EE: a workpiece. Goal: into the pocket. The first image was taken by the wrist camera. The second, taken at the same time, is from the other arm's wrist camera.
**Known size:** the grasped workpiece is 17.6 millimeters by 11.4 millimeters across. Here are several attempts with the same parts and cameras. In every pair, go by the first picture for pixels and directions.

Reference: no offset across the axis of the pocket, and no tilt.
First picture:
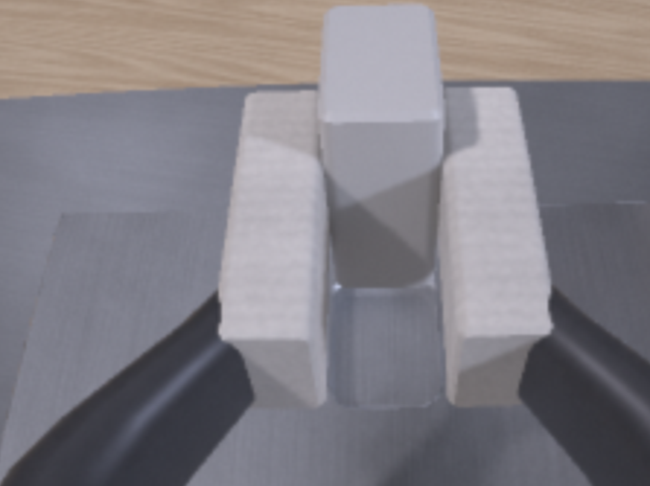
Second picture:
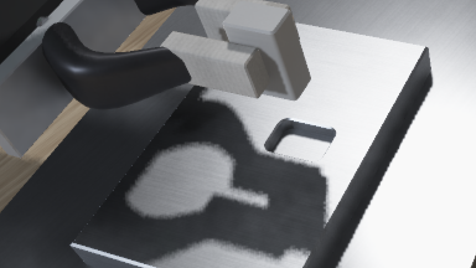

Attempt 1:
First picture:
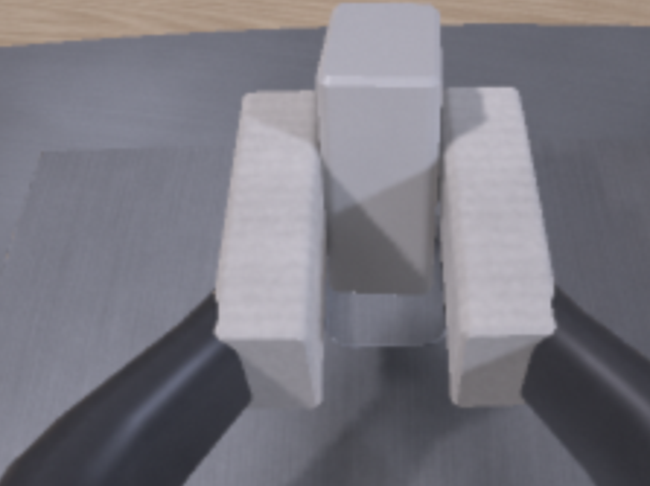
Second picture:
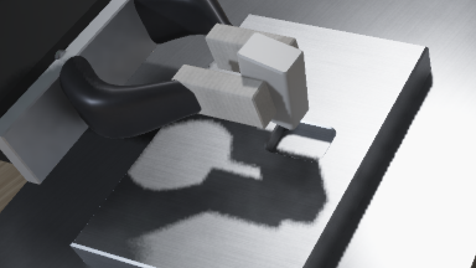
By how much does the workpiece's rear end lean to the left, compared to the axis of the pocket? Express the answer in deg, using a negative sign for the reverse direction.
-1
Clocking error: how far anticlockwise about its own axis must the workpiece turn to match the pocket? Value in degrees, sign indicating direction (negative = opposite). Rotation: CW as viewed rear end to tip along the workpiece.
4
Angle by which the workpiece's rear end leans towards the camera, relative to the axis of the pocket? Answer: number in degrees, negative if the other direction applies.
-11
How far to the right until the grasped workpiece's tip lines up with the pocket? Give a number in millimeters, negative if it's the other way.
0.3
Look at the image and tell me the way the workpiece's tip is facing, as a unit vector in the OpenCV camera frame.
[0.03, 0.78, 0.62]
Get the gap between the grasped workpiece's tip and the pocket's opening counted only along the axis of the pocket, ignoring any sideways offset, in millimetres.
12.2 mm

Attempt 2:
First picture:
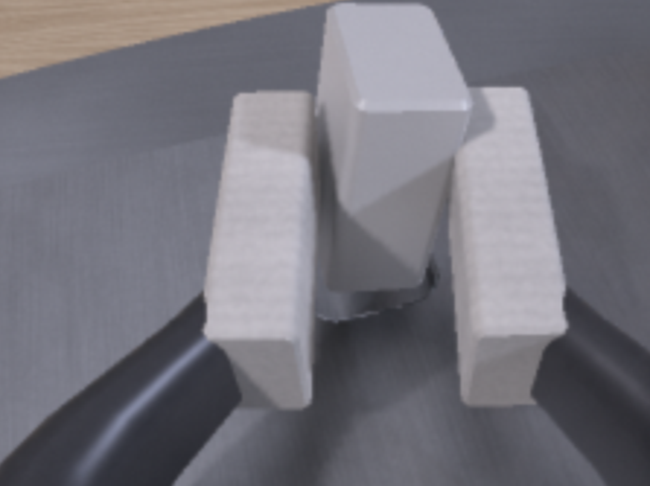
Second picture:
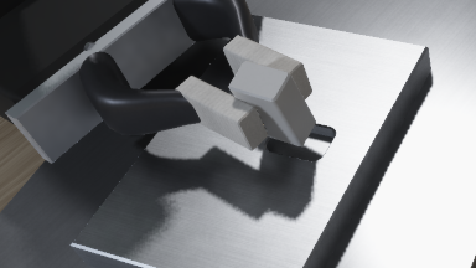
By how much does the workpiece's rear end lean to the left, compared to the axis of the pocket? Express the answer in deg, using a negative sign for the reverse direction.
-11
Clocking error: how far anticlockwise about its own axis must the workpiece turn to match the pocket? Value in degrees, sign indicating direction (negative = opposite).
4
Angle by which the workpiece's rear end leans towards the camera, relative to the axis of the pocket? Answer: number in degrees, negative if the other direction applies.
-2
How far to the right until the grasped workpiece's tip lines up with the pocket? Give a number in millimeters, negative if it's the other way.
-0.6
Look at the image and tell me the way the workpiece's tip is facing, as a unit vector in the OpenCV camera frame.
[-0.12, 0.69, 0.71]
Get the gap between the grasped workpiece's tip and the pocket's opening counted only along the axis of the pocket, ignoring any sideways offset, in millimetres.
4.6 mm
